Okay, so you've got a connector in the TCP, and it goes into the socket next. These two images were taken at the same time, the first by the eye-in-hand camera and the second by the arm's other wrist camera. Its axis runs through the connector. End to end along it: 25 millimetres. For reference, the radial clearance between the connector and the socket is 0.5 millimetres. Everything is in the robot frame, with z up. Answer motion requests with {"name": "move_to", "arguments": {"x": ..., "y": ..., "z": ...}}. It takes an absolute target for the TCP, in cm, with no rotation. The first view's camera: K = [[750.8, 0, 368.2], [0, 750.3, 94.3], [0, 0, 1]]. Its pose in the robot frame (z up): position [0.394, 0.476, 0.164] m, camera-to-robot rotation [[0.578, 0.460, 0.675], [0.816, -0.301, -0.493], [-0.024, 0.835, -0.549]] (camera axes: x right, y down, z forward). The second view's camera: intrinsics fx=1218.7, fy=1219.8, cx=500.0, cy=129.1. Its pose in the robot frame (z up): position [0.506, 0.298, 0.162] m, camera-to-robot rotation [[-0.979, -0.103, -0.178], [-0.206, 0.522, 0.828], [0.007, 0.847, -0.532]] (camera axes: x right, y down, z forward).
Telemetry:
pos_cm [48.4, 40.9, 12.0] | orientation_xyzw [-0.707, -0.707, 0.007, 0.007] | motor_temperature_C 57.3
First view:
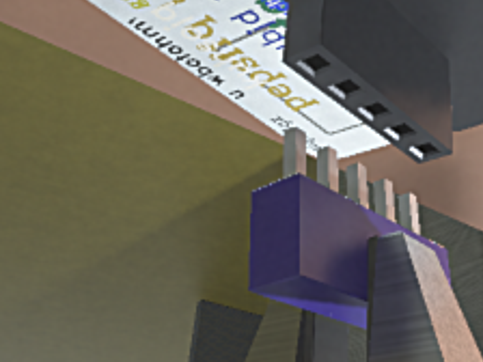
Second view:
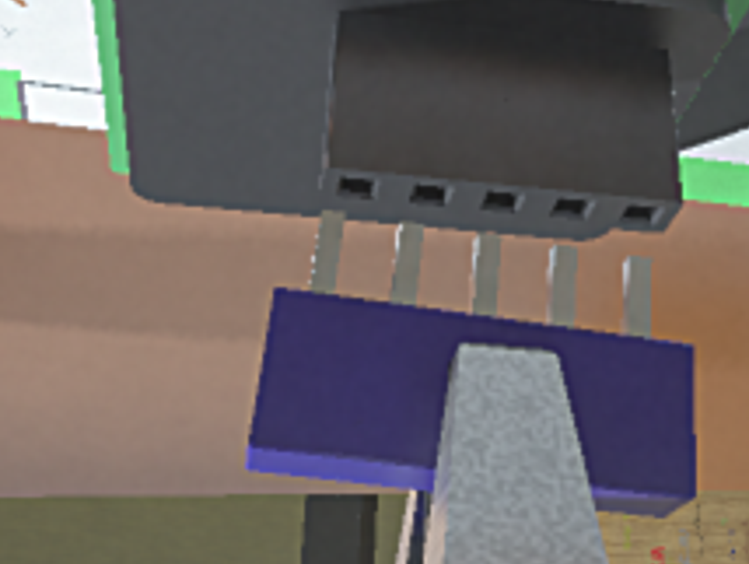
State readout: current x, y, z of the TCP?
[48.4, 40.9, 12.0]

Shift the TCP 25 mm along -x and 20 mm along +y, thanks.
{"name": "move_to", "arguments": {"x": 45.9, "y": 42.9, "z": 12.0}}

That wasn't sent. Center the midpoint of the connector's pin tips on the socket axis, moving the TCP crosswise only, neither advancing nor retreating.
{"name": "move_to", "arguments": {"x": 48.1, "y": 41.5, "z": 12.0}}

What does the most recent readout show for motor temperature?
57.3 C
